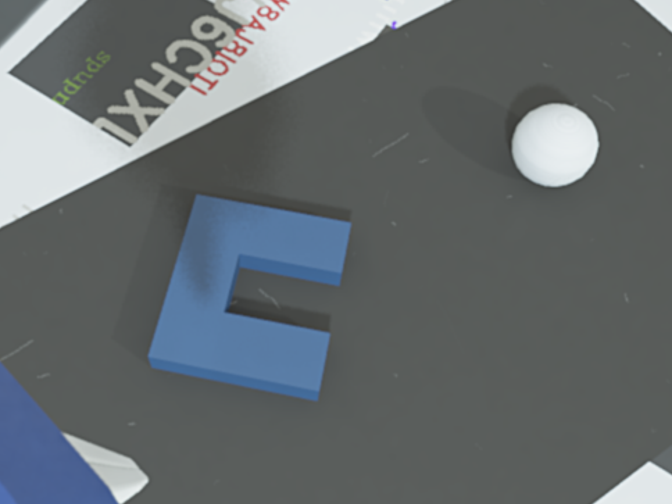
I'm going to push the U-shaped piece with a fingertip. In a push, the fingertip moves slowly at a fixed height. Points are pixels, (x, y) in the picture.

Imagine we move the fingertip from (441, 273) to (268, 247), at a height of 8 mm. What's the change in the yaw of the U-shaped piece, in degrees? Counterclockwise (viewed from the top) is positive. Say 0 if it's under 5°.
26
